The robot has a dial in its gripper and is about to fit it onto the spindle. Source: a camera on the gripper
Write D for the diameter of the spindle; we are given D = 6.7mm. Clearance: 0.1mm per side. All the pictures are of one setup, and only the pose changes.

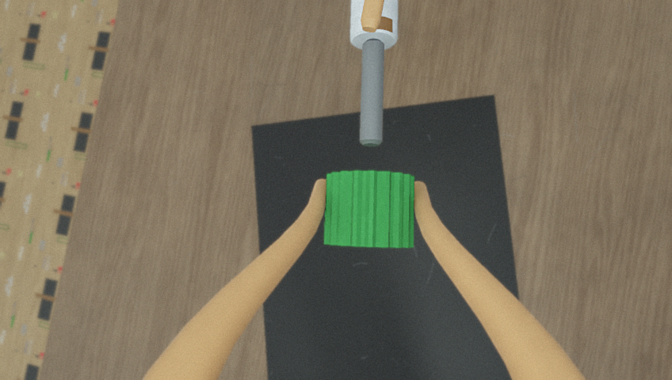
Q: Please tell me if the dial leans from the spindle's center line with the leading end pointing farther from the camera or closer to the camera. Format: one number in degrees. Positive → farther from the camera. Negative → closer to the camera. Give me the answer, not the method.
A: 0

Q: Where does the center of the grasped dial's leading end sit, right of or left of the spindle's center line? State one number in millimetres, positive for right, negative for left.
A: 0
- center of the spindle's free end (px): (370, 145)
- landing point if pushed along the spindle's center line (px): (370, 145)

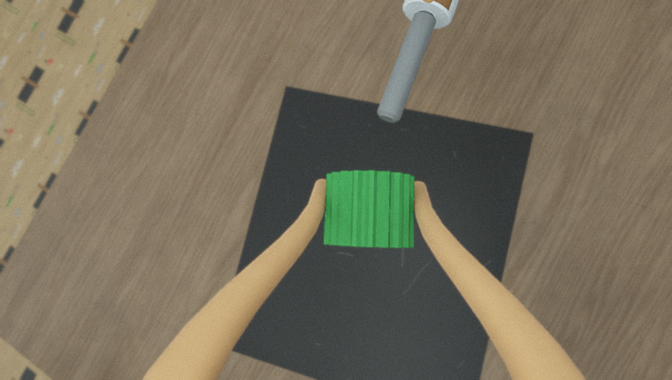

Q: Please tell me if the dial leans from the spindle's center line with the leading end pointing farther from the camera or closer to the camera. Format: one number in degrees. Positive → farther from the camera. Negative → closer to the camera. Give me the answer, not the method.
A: 1

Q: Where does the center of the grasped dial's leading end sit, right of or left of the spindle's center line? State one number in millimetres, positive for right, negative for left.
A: 1
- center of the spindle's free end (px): (387, 119)
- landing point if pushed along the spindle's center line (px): (388, 127)

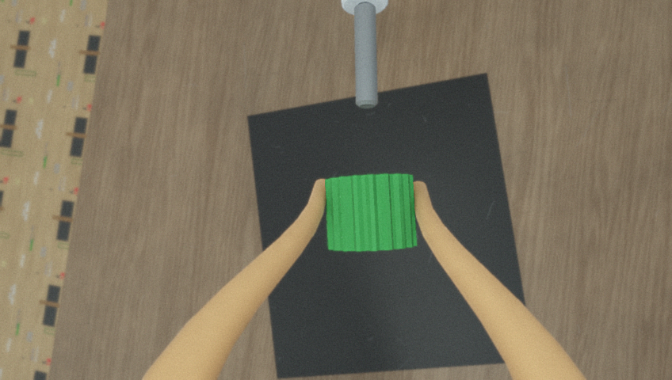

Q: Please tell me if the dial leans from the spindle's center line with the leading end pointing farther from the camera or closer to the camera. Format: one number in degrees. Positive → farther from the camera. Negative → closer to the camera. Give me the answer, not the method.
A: -2

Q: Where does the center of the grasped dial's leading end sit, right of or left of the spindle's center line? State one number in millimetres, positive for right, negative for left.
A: 0
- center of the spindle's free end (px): (366, 106)
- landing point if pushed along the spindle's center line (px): (366, 104)

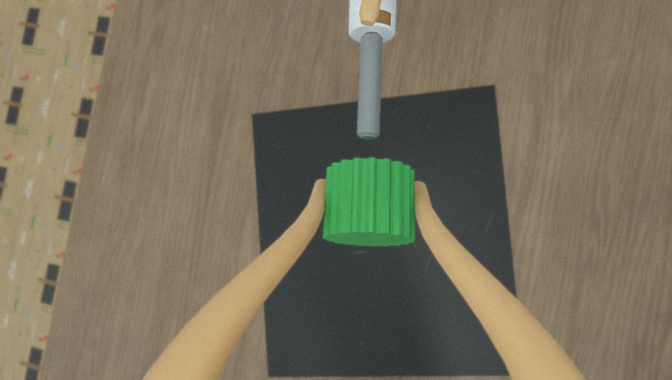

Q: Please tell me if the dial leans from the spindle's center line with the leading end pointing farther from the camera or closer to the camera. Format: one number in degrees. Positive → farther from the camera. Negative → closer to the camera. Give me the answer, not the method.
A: 12

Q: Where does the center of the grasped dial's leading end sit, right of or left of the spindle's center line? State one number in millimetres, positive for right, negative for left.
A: 1
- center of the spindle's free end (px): (368, 137)
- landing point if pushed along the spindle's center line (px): (371, 137)
